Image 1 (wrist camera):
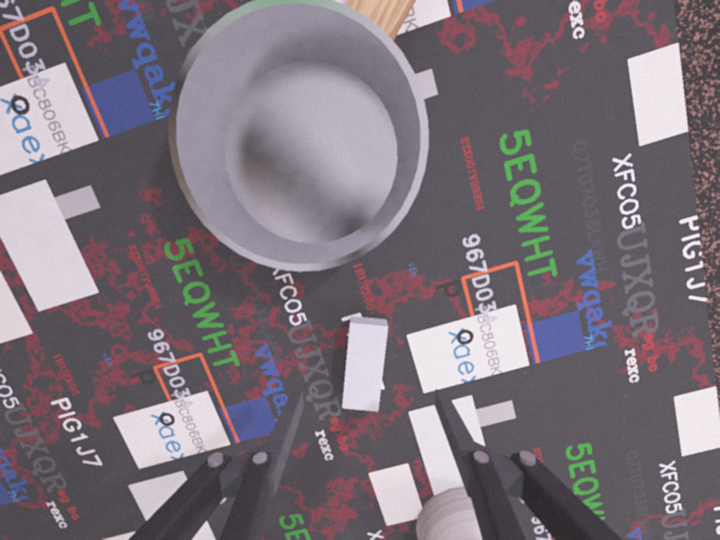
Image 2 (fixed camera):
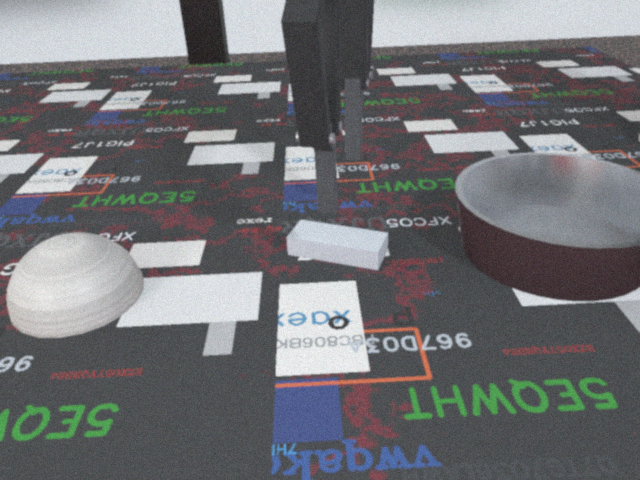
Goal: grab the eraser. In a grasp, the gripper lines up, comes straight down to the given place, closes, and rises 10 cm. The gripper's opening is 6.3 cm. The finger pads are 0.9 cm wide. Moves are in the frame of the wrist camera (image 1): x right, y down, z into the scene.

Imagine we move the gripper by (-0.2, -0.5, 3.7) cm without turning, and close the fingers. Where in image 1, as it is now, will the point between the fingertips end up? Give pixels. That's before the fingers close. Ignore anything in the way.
(363, 363)

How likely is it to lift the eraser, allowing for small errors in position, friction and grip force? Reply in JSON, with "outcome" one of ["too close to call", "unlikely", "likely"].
{"outcome": "too close to call"}
